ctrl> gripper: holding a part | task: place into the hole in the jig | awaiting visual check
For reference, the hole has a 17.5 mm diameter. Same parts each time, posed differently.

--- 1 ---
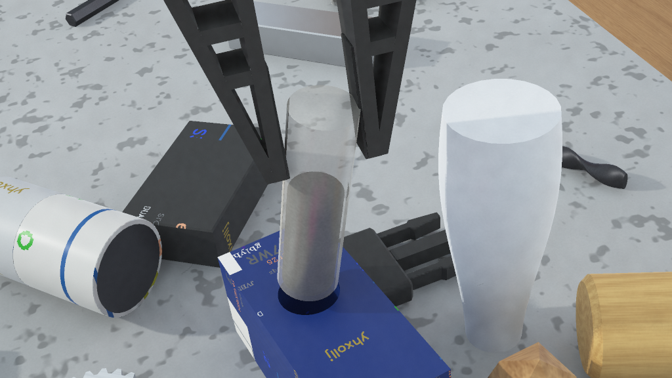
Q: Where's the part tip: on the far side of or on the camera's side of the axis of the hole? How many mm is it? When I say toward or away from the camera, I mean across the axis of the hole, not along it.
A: Far side, 0.2 mm
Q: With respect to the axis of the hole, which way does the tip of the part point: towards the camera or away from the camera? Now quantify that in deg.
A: Away, 6.0°
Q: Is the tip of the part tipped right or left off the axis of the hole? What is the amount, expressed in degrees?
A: Left, 9.3°
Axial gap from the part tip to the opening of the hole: 4.5 mm

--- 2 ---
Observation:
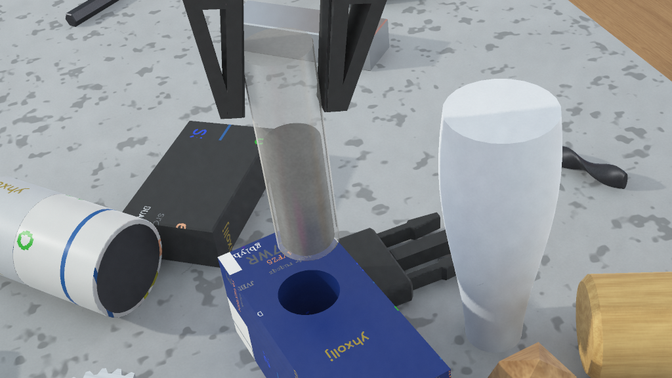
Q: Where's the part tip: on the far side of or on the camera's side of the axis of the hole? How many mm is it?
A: Far side, 2.0 mm
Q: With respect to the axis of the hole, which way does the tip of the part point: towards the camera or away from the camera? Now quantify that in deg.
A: Away, 1.0°
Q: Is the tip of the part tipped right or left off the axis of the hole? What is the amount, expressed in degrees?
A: Right, 0.7°
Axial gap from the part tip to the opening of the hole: 16.8 mm

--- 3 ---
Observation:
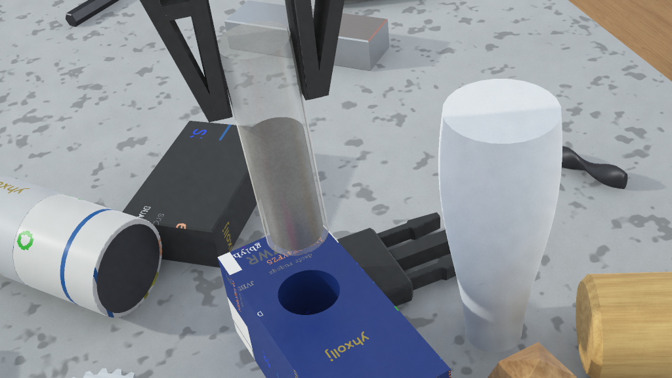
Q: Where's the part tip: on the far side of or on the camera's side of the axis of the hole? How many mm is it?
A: Far side, 2.6 mm
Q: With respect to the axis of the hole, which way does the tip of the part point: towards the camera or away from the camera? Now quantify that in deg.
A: Away, 0.4°
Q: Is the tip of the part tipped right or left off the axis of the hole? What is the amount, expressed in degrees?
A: Right, 2.8°
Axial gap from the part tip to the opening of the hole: 18.7 mm

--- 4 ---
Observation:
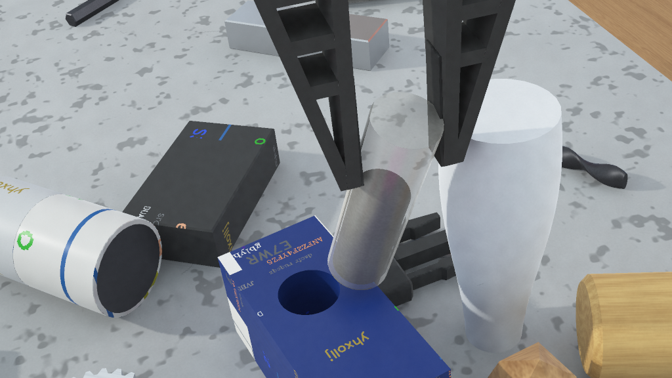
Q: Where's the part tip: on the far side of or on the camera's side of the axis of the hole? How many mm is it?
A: Far side, 1.1 mm
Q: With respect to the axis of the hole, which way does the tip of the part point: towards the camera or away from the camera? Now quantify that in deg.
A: Away, 15.2°
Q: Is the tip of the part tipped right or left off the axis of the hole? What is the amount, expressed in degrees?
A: Left, 13.1°
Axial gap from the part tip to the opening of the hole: 6.5 mm

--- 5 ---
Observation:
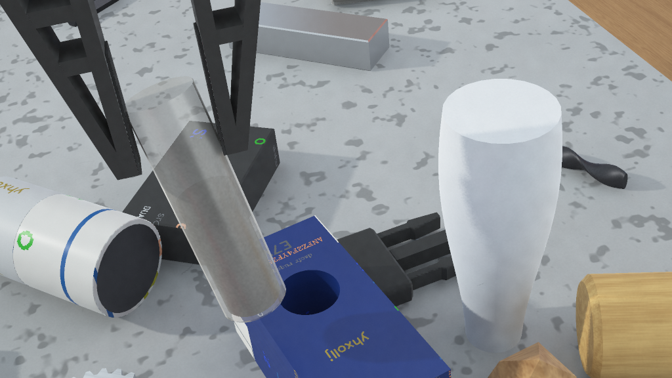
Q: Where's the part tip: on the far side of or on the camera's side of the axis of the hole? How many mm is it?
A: Camera's side, 14.2 mm
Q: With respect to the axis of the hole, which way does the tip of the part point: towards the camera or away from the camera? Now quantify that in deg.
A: Towards, 12.4°
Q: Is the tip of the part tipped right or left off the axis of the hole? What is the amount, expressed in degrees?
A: Right, 11.6°
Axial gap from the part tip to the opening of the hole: 14.0 mm

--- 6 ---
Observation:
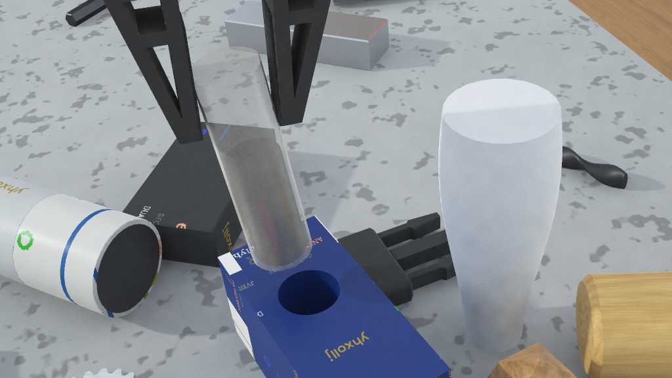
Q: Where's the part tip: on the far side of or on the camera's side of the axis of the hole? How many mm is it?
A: Far side, 4.7 mm
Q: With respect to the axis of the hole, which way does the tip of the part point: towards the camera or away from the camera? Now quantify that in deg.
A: Away, 0.6°
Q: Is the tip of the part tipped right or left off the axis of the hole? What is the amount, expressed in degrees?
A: Right, 5.4°
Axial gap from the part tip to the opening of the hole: 12.3 mm

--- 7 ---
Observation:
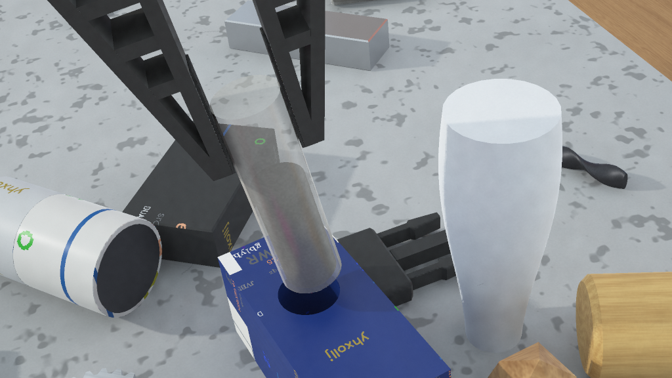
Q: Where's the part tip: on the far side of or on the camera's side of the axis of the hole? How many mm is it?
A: Far side, 0.1 mm
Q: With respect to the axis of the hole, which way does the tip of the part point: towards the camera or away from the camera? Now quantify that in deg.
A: Away, 1.2°
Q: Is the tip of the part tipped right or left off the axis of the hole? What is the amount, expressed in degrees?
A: Right, 8.9°
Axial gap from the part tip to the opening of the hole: 7.1 mm

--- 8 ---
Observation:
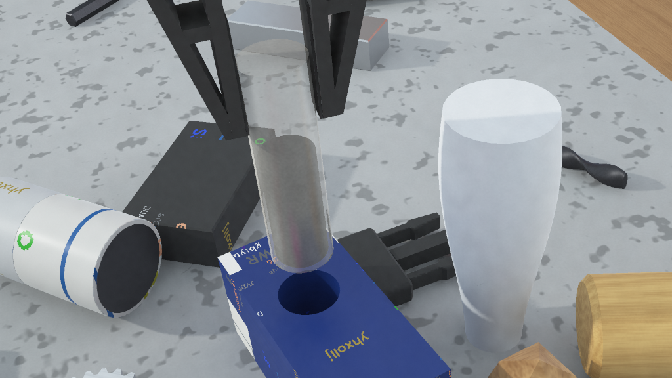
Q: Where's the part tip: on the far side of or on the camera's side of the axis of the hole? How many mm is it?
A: 0.0 mm
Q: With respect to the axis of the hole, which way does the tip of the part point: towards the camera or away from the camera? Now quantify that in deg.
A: 0.0°
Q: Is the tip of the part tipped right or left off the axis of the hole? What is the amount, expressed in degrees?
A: 0.0°
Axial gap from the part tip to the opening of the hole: 14.7 mm
